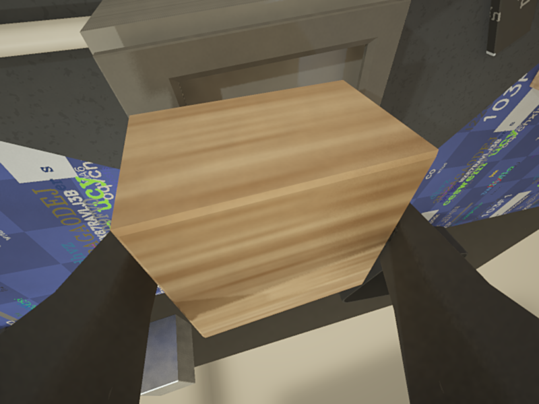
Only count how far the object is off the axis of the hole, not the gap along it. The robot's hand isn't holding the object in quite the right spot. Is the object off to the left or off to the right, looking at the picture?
It's off to the left.
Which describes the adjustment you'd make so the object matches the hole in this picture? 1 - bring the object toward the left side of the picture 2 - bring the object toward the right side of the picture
2
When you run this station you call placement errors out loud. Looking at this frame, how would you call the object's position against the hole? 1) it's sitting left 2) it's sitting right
1
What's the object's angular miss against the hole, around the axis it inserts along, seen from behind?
3 degrees clockwise
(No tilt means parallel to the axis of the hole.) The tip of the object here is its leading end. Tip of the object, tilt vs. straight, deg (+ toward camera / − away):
-2°
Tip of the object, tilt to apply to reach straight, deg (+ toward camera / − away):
2°
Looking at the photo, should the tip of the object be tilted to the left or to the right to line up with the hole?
To the right.
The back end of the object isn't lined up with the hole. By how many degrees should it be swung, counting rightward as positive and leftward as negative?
-2°
